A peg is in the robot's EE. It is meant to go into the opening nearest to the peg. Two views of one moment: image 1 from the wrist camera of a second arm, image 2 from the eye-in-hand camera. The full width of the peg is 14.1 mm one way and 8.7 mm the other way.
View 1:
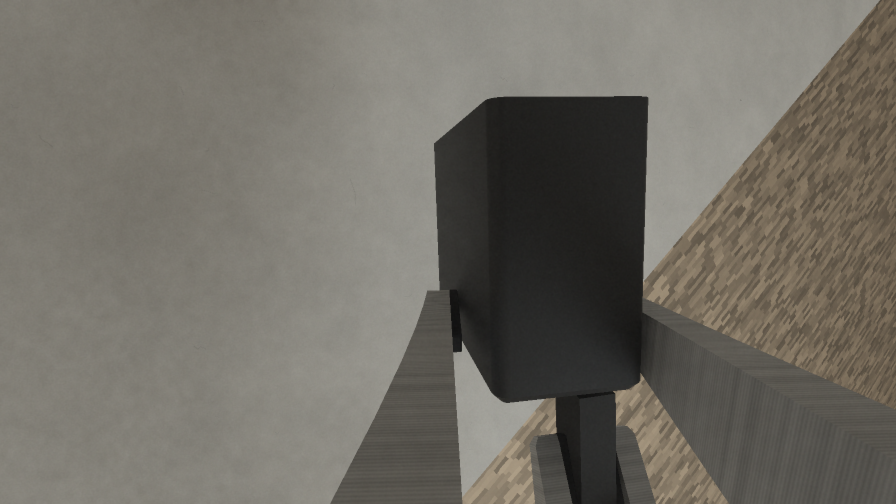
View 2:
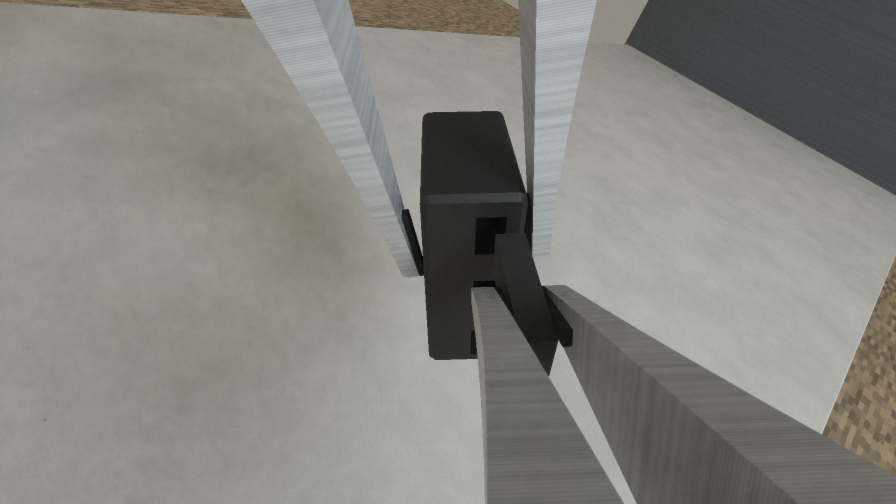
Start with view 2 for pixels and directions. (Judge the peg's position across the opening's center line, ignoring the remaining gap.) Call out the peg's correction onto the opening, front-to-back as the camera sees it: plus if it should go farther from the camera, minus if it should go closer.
-3 mm
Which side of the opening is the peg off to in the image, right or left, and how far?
Right, 5 mm
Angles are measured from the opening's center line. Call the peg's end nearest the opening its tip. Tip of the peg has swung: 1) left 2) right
1
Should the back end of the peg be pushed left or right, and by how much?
Left, 2°
